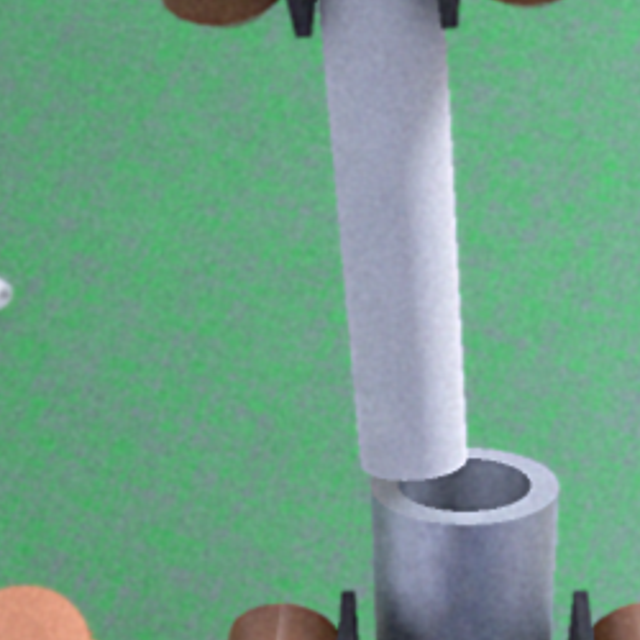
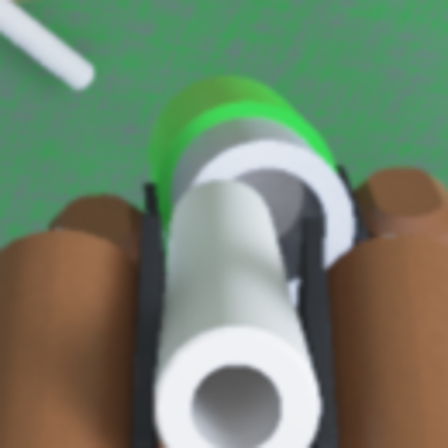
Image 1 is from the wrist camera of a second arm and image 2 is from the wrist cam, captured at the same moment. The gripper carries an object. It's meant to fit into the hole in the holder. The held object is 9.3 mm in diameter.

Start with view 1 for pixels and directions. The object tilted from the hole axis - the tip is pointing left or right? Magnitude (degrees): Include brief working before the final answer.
Tip at (413, 460)
30 mm back along its center line: (387, 92)
If it were straight, that would be at (409, 93)
The difference has a component of 22.2 px left
At about 13.17 px/mm, that's 22.2 / 13.17 = 1.7 mm
Its tail end leans asin(1.7 / 30) = 3° that way, so its tip points right
Answer: right, 3°
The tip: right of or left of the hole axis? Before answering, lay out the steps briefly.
Tip at (413, 460), hole at (464, 483)
Gap along the axis ≈ 1.9 mm
Pushed straight in, it lands at (413, 480)
Its miss has a component of 50.5 px left
Scale that way ≈ 11.42 px/mm
Offset = 50.5 / 11.42 = 4.4 mm
Answer: left
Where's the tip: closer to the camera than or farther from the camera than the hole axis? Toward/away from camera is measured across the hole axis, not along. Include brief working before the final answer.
View 1: tip at (413, 460), hole at (464, 483)
View 2: tip at (220, 228), hole at (266, 228)
Let g be the gap along the axis, d the offset away from view 1's camera, and s the offset to the right in view 1
s ≈ -4.4 mm
In view 1 it looks 2.0 mm out along the axis: 0.91 g + 0.4 d + 0.01 s = 2.0
In view 2 it looks -2.0 mm out along the axis: 0.21 g - 0.89 d + 0.4 s = -2.0
Solving: g = 1.9 mm, d = 0.7 mm
Answer: farther
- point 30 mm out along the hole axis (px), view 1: (468, 120)
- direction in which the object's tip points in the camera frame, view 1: [0.06, 0.89, 0.44]
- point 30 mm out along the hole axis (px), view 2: (306, 300)
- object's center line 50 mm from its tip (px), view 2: (232, 363)
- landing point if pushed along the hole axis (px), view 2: (219, 224)
